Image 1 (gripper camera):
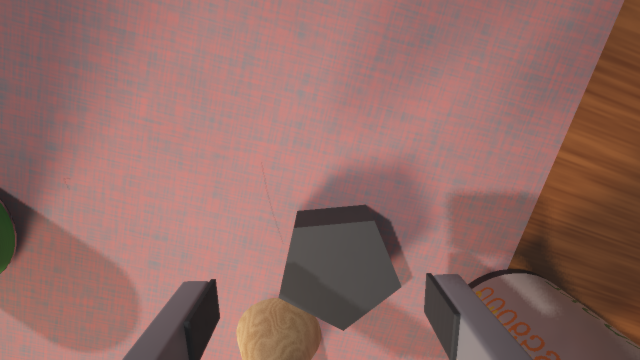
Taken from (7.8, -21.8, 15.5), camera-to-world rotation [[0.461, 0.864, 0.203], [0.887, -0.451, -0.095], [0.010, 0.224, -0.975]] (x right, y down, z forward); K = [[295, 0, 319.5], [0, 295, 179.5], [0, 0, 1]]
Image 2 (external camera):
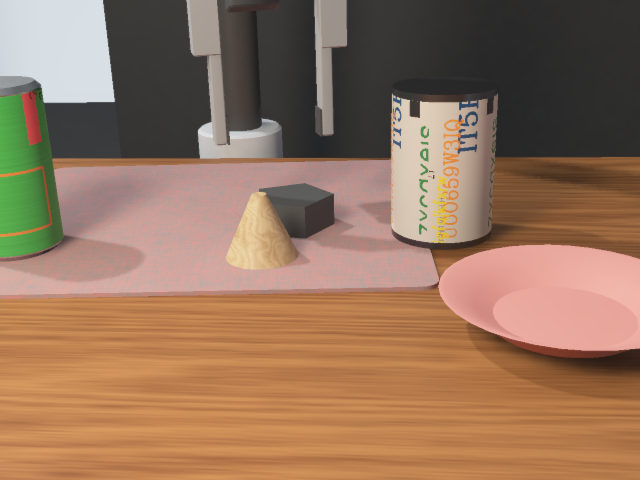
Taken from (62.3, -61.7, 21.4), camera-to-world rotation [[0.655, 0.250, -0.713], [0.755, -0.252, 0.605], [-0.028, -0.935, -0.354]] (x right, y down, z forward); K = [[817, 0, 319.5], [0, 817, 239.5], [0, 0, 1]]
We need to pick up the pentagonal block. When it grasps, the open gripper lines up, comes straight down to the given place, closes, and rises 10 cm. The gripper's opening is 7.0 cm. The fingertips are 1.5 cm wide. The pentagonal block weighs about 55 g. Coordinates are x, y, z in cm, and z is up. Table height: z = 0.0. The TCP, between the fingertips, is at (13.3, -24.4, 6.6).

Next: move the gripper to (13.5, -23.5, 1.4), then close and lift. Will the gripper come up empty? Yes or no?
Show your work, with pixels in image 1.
Open fingertips: (270, 231) and (407, 227)
Their height above the table: 1.4 cm
Way in: clear.
The fingers overlap it by 1.1 cm from their tips.
Width at the pads: 4.6 cm
Once gripped, the pads press on it about 20° from head-on.
Weight: about 55 g
Center of mass: (336, 261), 2.0 cm horizontally from the middle of where it's gripped
The pads can hold that.
Answer: No
